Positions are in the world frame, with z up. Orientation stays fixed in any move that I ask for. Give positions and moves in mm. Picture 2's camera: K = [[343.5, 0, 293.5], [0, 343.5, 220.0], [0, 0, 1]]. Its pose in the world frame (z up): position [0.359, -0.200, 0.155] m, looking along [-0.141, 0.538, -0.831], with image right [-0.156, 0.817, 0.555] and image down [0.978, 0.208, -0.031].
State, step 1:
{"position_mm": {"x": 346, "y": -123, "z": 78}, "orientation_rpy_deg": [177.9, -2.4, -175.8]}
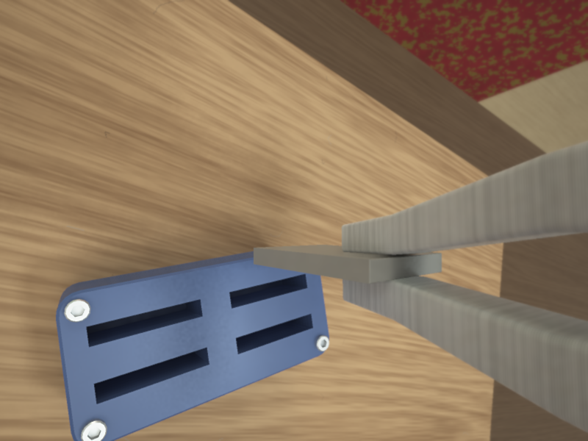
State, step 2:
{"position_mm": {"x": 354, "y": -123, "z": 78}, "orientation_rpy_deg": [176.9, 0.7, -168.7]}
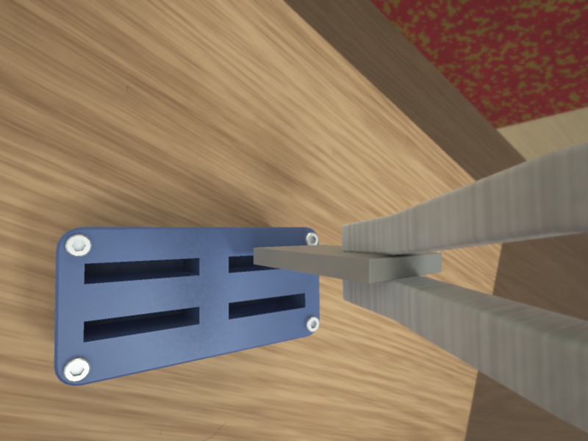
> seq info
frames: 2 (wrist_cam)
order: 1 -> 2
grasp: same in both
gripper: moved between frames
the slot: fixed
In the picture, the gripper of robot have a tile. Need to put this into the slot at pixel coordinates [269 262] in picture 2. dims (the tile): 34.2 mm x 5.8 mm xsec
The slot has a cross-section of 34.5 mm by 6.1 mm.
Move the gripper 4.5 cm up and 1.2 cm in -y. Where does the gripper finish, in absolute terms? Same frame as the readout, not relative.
{"x": 354, "y": -135, "z": 123}
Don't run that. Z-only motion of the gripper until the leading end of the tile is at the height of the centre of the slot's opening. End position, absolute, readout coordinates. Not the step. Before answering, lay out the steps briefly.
Now at {"x": 354, "y": -123, "z": 78}
Move by {"x": 0, "y": 0, "z": -9}
x: 354 + 0 = 354
y: -123 + 0 = -123
z: 78 - 9 = 69
Final answer: {"x": 354, "y": -123, "z": 69}
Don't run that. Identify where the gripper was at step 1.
{"x": 346, "y": -123, "z": 78}
